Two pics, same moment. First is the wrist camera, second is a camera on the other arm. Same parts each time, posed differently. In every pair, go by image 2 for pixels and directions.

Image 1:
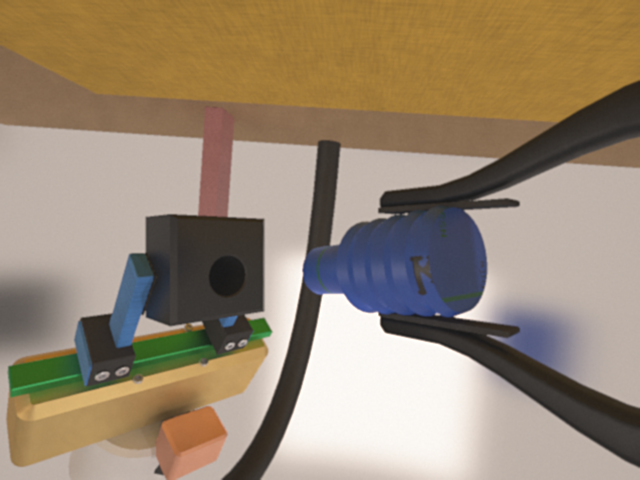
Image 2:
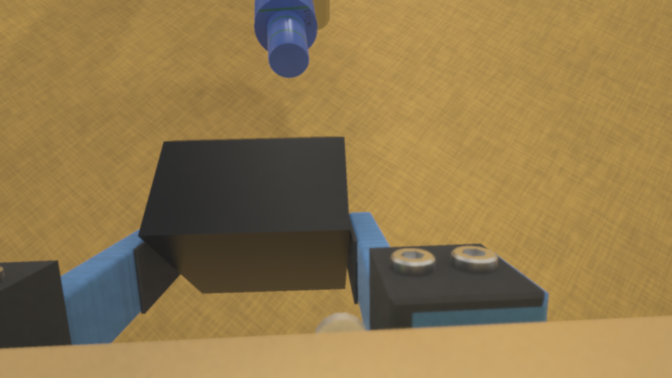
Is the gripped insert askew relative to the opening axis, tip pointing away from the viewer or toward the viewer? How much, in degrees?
toward, 7 degrees
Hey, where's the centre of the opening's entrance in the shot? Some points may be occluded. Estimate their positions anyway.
[274, 173]
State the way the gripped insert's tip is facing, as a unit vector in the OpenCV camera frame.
[0.13, 0.78, -0.61]

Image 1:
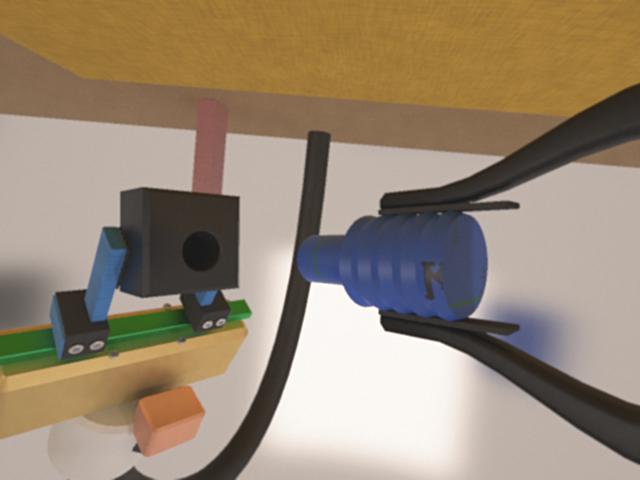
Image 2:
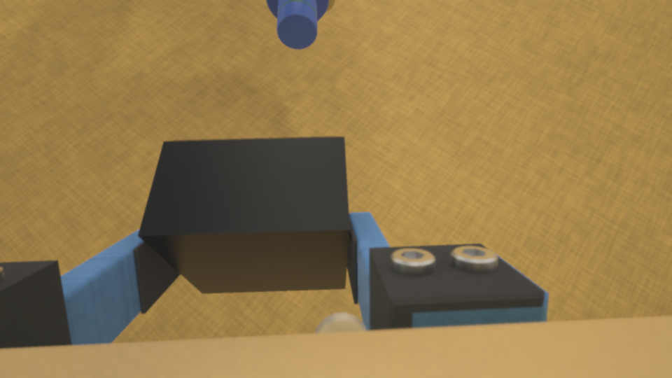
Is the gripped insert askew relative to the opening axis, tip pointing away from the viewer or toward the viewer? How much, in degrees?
toward, 1 degree
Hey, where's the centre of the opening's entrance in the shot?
[274, 173]
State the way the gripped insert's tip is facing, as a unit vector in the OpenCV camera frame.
[0.05, 0.84, -0.54]
